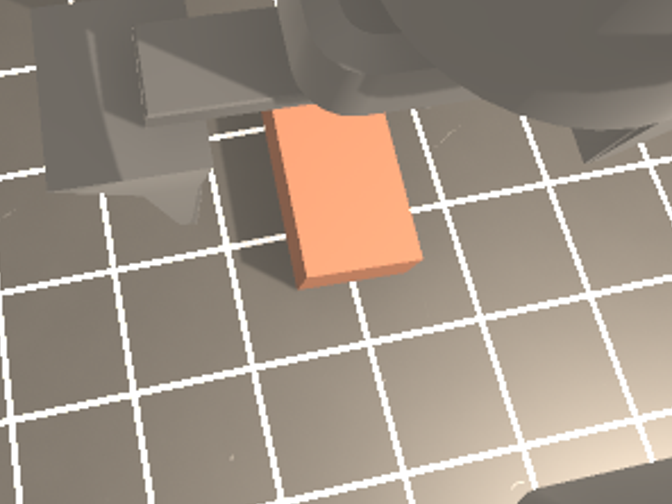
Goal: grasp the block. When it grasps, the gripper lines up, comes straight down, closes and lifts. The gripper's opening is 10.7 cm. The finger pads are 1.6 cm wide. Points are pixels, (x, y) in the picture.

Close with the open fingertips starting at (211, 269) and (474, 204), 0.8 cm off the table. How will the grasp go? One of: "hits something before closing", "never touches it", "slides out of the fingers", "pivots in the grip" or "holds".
holds
